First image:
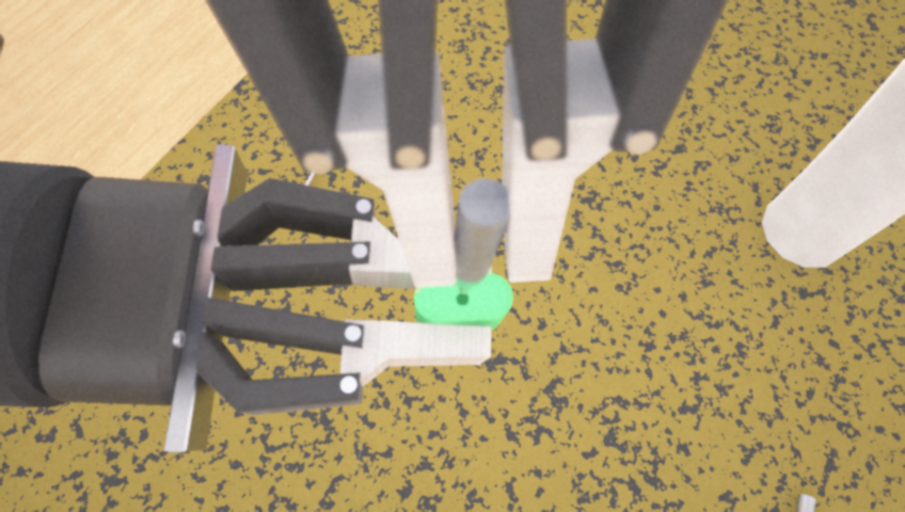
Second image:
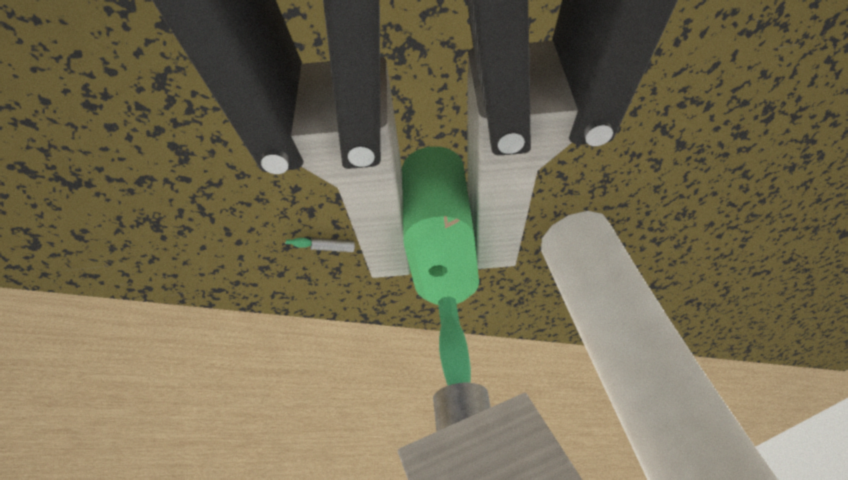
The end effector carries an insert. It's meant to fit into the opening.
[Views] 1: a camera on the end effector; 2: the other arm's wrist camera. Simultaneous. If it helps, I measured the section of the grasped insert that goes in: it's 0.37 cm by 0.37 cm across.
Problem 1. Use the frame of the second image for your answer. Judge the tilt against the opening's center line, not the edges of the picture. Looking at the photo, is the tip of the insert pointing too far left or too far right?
It's pointing too far left.
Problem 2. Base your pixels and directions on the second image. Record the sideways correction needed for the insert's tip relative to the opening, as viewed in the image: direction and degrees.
Right, 2°
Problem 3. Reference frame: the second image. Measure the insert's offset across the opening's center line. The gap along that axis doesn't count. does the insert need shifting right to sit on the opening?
no
